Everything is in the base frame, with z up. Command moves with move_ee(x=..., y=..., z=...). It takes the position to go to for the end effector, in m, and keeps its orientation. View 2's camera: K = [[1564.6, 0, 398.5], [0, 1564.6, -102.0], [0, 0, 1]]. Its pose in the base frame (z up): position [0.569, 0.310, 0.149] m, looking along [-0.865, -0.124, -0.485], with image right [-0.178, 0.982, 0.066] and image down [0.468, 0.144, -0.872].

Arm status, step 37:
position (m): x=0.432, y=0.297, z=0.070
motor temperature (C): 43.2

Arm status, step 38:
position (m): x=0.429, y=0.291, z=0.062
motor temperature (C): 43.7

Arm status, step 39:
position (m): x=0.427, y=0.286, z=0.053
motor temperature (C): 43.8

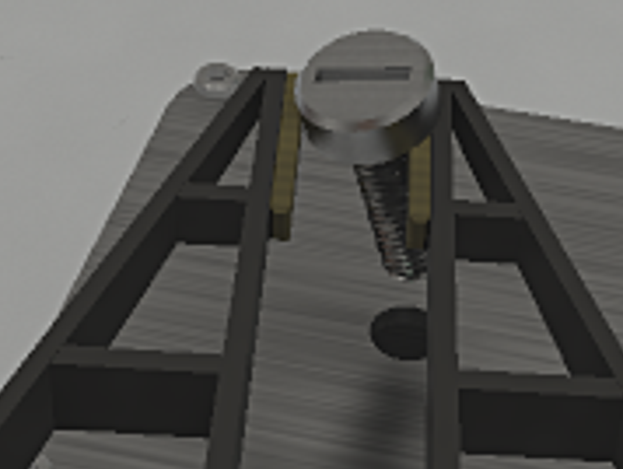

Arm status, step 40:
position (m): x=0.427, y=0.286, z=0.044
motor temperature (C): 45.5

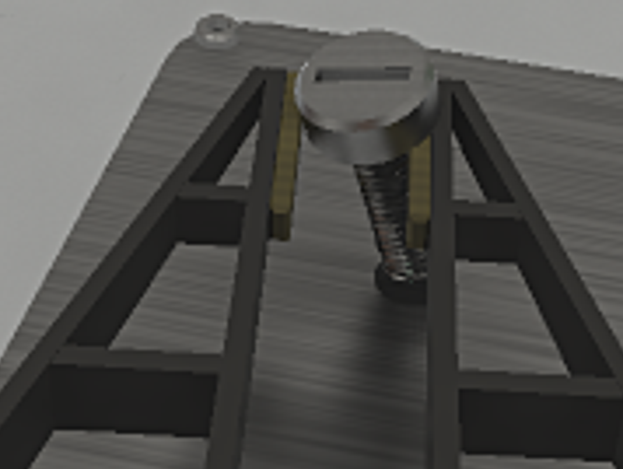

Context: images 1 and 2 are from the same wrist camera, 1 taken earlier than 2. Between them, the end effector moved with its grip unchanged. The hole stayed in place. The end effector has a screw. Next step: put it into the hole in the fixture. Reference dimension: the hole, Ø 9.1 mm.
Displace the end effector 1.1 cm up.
move_ee(x=0.427, y=0.286, z=0.055)
